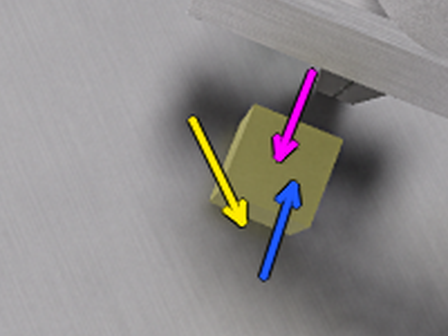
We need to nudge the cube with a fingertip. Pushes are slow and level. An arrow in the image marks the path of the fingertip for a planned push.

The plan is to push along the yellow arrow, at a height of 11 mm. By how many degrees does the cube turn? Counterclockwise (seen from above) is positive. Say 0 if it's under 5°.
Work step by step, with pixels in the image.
The push goes from (192, 119) to (242, 222).
In the image, it goes mostly down.
The center of mass is at (273, 172).
The push's line passes left of the center of mass.
Pushing down, left of the center of mass, turns it counterclockwise.
Answer: 40
